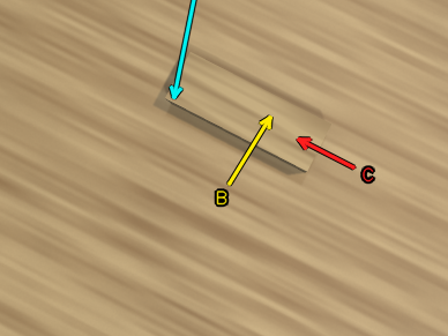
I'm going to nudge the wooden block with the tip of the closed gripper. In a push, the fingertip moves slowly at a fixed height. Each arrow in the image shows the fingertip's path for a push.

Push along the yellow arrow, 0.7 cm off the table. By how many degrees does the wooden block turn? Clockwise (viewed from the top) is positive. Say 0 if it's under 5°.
-32
